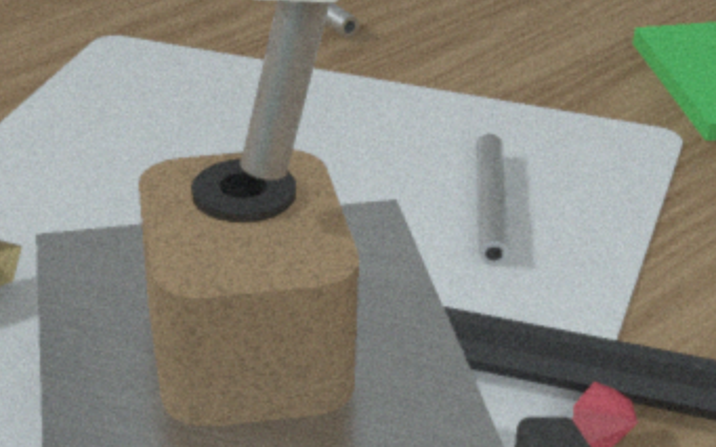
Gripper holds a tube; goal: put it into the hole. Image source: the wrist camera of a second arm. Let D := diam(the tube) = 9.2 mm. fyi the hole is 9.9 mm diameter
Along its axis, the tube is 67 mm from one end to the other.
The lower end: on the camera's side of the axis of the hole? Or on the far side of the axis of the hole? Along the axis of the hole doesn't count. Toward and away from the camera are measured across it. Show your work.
Lower end at (263, 167), hole at (243, 185)
Gap along the axis ≈ 8.4 mm
Pushed straight in, it lands at (264, 204)
Its miss has a component of 19.7 px towards the camera
Scale that way ≈ 2.7 px/mm
Offset = 19.7 / 2.7 = 7.3 mm
=> camera's side
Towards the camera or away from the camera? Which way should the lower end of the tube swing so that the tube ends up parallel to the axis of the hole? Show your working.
If it were straight, the tube would be seen about 59° from end-on
It's seen about 63° from end-on
Its rear end leans 63 - 59 = 4° away from the camera, so its lower end points towards the camera
=> away
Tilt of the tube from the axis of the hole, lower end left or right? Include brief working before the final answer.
Lower end at (263, 167)
30 mm back along its center line: (298, 21)
If it were straight, that would be at (261, 22)
The difference has a component of 37.6 px right
At about 5.59 px/mm, that's 37.6 / 5.59 = 6.7 mm
Its rear end leans asin(6.7 / 30) = 13° that way, so its lower end points left
=> left
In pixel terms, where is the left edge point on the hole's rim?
(219, 185)
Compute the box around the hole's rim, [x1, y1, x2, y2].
[219, 172, 268, 198]
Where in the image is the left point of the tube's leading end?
(240, 163)
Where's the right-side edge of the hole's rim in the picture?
(268, 184)
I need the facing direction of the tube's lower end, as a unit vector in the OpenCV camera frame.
[-0.19, 0.82, 0.54]
